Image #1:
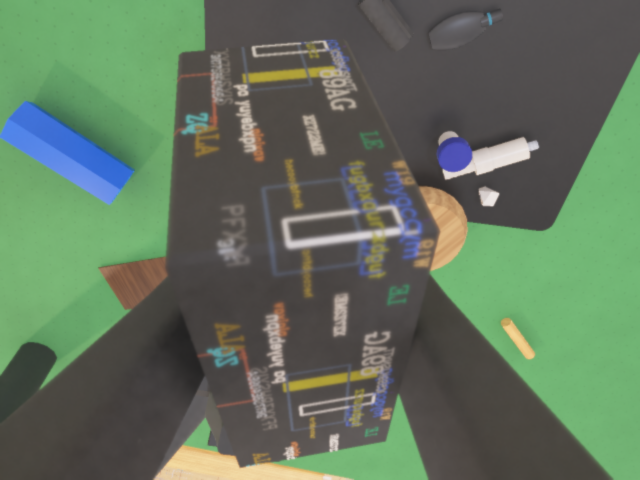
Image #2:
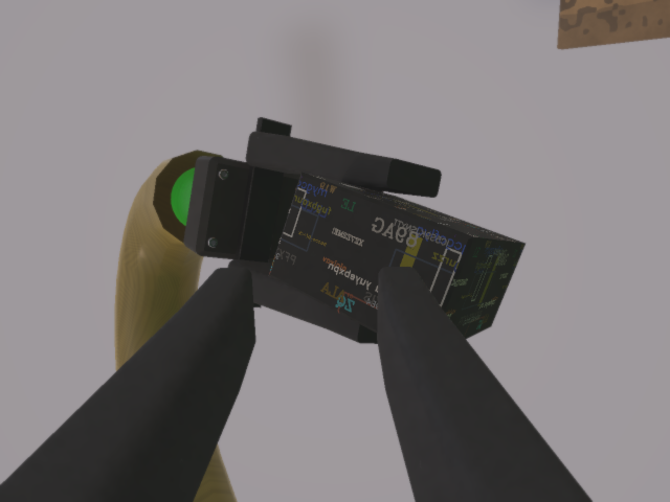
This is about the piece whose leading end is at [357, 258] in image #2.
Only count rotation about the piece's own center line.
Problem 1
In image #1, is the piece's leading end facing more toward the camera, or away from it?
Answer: Away

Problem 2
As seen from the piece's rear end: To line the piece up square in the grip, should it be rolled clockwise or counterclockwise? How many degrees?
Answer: 10° clockwise

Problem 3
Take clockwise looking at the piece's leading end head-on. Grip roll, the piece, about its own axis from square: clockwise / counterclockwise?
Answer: Clockwise

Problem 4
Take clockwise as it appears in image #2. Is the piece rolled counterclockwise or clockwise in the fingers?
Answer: Clockwise

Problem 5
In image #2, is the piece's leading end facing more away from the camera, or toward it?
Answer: Toward
